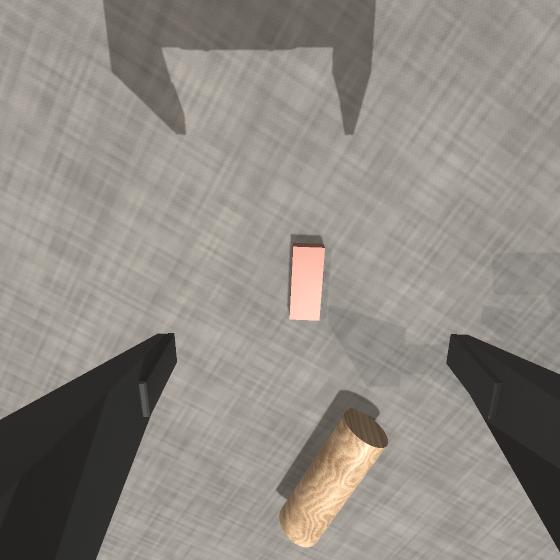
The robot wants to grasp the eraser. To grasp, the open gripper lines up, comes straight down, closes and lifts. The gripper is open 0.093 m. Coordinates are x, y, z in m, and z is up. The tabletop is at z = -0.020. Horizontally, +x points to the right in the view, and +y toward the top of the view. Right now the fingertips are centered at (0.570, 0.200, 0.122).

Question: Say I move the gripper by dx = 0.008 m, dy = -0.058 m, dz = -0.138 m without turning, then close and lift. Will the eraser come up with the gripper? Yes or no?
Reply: No

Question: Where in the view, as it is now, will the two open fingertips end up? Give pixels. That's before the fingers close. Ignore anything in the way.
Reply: (243, 327) and (372, 328)
